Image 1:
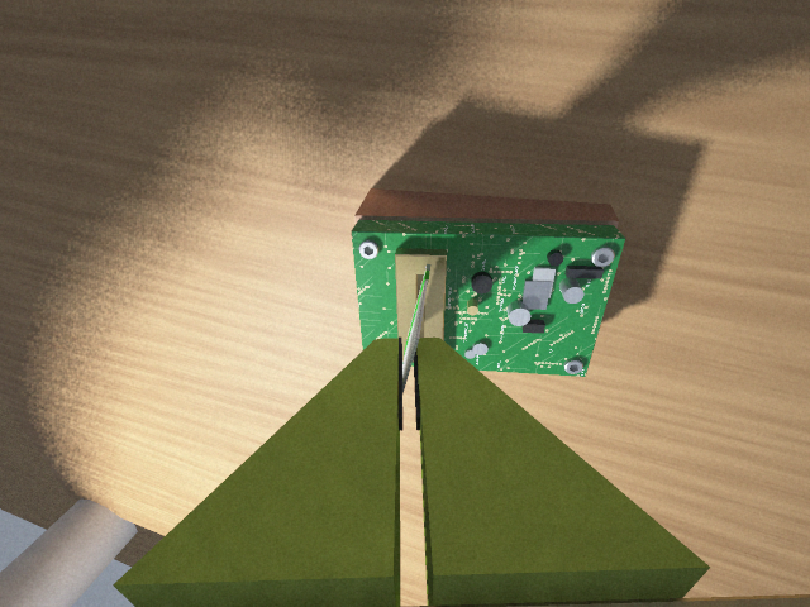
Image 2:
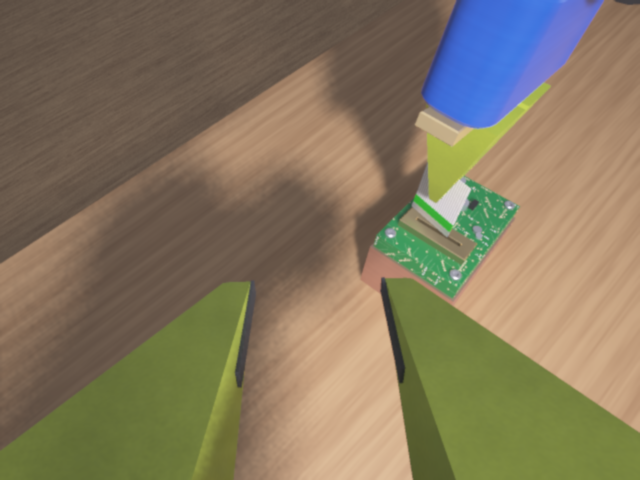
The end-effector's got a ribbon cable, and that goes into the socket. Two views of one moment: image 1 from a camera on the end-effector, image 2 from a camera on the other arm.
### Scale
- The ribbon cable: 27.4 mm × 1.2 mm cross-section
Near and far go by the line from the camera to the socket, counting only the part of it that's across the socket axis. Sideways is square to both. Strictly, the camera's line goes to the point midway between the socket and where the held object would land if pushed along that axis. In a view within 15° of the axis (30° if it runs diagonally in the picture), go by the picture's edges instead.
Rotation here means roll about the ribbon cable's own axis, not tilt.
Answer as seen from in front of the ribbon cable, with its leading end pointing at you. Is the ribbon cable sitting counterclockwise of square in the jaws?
yes
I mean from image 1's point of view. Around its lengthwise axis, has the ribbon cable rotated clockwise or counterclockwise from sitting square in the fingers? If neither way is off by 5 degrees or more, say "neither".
clockwise
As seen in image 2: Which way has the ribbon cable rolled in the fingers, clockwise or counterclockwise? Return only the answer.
clockwise
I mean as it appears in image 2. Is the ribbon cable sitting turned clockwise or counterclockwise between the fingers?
clockwise
